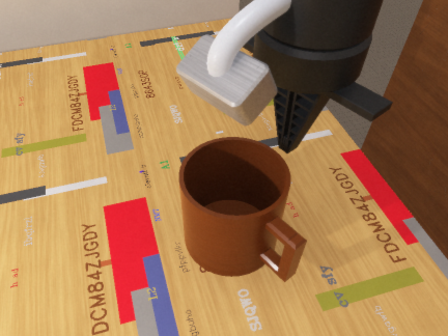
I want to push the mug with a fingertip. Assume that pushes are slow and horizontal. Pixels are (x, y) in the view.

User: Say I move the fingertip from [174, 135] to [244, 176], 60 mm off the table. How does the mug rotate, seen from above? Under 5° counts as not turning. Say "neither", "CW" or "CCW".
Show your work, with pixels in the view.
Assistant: In the view, it goes mostly right.
The center of mass is at [236, 217]. Projected to the push's height, it's at [238, 197].
The push's line passes above the center of mass.
Pushing right, above the center of mass, turns it clockwise.
Answer: CW
